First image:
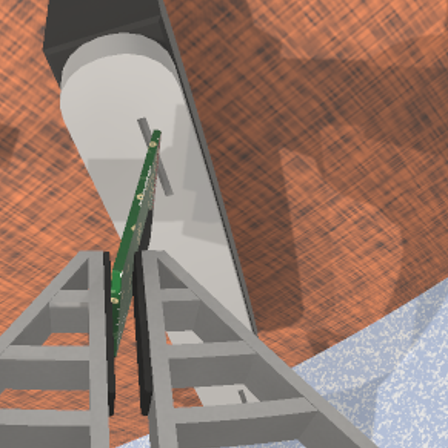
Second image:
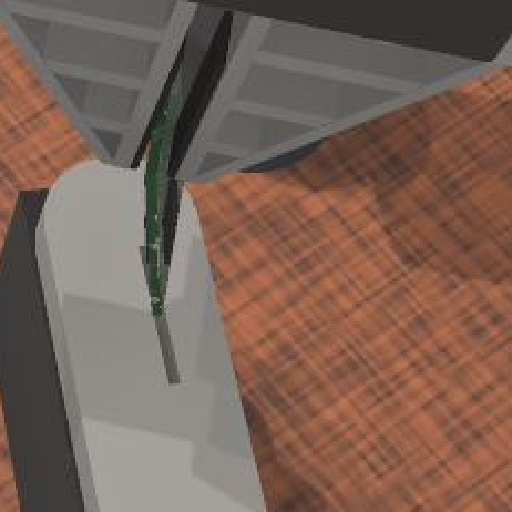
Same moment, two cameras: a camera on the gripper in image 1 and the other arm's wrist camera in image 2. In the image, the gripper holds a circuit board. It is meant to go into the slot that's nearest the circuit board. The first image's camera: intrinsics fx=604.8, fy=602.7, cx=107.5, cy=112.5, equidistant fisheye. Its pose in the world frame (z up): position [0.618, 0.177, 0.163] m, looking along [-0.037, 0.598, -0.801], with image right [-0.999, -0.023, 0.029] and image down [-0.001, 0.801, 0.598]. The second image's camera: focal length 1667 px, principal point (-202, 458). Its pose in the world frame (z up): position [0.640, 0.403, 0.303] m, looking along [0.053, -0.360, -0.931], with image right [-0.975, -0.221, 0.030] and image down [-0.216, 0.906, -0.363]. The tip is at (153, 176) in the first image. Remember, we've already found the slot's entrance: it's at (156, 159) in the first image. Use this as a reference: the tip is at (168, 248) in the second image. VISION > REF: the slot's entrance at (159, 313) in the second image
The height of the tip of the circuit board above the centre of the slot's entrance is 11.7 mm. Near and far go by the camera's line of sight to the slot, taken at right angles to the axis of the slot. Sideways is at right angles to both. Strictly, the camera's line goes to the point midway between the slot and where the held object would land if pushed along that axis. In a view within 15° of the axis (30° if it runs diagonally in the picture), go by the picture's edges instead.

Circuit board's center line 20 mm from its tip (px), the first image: (135, 243)
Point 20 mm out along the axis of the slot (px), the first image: (164, 221)
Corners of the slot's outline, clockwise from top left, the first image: (136, 119), (145, 117), (173, 194), (165, 196)
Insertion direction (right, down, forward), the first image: [-0.03, -0.60, 0.80]
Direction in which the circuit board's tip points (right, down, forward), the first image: [0.23, -0.56, 0.80]
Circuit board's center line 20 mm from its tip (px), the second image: (165, 176)
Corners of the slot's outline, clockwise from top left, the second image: (138, 246), (150, 245), (180, 383), (168, 384)
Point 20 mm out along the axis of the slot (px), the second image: (189, 256)
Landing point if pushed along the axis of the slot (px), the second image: (151, 282)
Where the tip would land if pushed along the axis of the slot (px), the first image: (148, 141)
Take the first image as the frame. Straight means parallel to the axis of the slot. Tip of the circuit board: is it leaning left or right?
Right.
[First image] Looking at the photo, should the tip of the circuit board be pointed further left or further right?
It should be pointed further left.
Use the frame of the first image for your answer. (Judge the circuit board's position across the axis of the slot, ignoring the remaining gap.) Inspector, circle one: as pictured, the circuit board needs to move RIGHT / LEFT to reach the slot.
Right
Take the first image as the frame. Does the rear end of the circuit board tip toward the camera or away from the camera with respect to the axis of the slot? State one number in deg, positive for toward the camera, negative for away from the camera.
4
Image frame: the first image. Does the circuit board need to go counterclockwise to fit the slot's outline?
Yes
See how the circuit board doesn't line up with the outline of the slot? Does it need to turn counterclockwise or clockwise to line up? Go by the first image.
counterclockwise
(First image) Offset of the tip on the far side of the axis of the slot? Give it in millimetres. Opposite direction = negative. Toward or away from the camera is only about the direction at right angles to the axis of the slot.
-5.6
